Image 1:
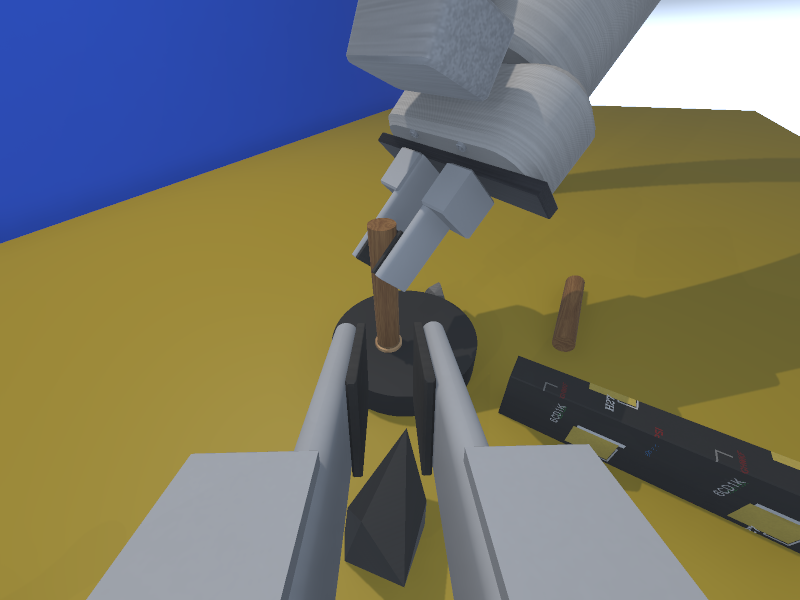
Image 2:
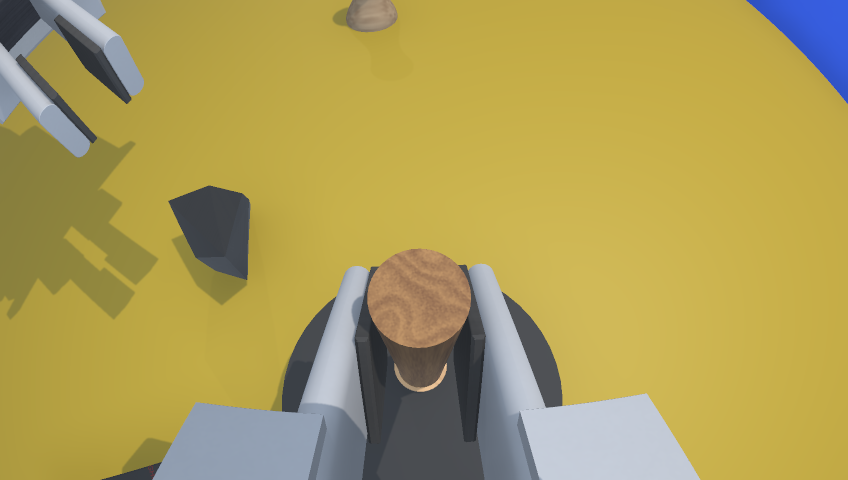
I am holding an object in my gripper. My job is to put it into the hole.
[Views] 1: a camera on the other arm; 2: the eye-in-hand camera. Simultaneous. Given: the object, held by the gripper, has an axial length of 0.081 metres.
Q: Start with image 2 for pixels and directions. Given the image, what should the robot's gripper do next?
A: It's lined up and straight, so push it straight in.
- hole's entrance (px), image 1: x=388, y=340
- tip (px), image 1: x=388, y=338
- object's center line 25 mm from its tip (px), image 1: x=386, y=310
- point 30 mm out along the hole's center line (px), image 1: x=386, y=305
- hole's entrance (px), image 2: x=420, y=365
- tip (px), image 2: x=420, y=365
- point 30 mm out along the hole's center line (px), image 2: x=420, y=351
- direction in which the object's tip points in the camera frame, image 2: [0.00, 0.42, 0.91]
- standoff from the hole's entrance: 1 mm
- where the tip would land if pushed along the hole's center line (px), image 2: x=420, y=365
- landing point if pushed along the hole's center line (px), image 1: x=388, y=340
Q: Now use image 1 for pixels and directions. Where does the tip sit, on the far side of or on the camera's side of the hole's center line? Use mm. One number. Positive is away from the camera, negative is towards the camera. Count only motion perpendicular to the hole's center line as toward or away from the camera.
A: 0
